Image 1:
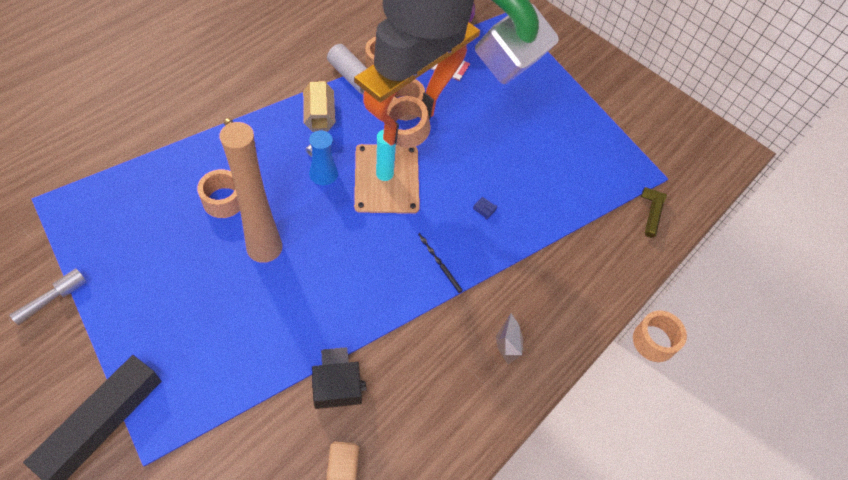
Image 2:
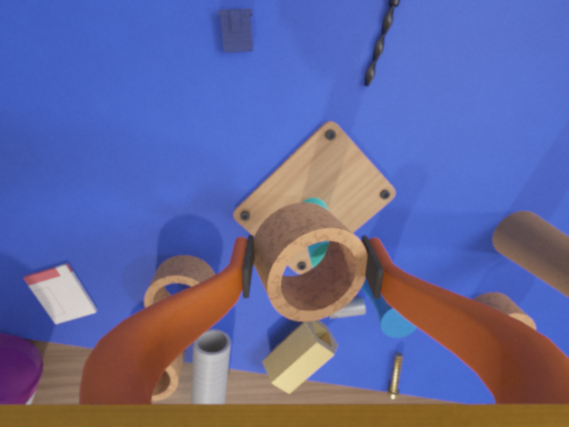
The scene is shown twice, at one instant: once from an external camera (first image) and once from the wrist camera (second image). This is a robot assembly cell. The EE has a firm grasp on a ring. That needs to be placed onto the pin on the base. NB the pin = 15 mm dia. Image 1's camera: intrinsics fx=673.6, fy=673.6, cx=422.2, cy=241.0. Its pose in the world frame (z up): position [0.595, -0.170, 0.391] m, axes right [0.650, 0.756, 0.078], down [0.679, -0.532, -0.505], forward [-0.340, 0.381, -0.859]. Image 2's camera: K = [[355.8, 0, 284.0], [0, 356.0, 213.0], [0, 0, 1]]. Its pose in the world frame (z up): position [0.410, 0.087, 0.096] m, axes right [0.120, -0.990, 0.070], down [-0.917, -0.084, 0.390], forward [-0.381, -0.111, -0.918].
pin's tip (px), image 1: (386, 136)
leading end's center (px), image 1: (409, 128)
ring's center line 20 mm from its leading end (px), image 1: (405, 115)
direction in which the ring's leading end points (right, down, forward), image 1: [0.12, 0.35, 0.93]
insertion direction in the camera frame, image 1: [-0.08, 0.51, 0.86]
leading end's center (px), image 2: (296, 245)
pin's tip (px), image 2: (330, 259)
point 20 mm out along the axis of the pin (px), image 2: (341, 290)
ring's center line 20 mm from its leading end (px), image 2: (319, 276)
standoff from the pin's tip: 0.70 cm
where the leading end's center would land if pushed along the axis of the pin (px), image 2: (294, 236)
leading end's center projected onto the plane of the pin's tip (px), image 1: (408, 134)

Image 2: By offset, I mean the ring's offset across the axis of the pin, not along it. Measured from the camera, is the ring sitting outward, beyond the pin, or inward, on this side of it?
Inward

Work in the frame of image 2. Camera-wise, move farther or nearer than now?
Farther

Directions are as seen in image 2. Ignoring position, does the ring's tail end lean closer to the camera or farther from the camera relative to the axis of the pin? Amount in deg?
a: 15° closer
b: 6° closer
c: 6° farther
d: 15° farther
c

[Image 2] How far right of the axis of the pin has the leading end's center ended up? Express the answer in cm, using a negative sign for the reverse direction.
-1.03

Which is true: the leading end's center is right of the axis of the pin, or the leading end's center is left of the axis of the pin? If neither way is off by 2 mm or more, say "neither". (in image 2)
left

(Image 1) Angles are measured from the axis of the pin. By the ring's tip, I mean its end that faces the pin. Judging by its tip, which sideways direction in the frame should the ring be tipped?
Left
